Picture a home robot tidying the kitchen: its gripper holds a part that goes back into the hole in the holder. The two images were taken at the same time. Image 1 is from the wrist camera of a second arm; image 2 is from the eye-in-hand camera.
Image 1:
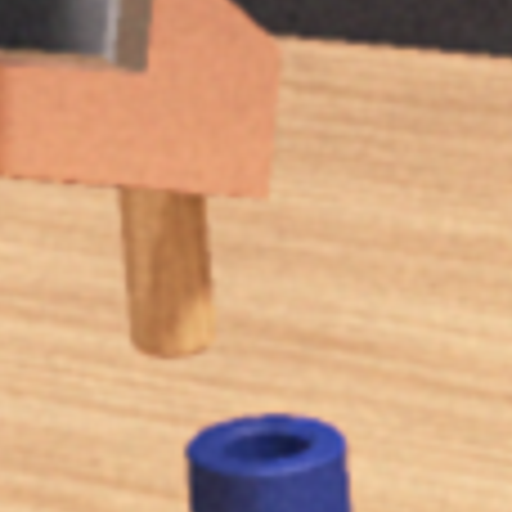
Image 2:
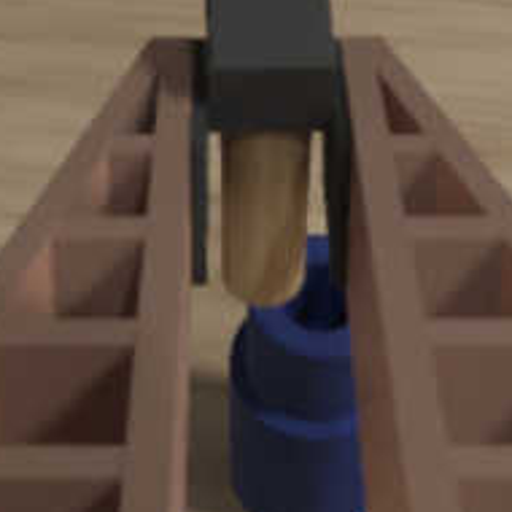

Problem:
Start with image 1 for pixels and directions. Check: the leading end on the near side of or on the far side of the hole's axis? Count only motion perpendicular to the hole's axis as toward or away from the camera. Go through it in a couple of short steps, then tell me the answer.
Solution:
Image 1: leading end at (174, 346), hole at (265, 441)
Image 2: leading end at (262, 275), hole at (321, 292)
Let g be the gap along the axis, d the offset away from image 1's camera, and s the offset to the right in image 1
s ≈ -8.3 mm
In image 1 it looks 9.7 mm out along the axis: 0.94 g + 0.35 d = 9.7
In image 2 it looks -6.1 mm across the axis (right is positive): -0.55 d + 0.84 s = -6.1
Solving: g = 10.9 mm, d = -1.6 mm
So: Near side
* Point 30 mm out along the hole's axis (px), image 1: (241, 150)
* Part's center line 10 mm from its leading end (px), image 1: (166, 249)
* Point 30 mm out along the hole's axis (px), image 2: (333, 122)
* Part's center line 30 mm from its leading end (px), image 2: (267, 90)
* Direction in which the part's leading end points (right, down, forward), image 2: [0.00, 0.65, 0.76]
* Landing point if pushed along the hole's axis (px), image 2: (261, 332)
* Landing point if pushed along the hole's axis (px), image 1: (183, 451)
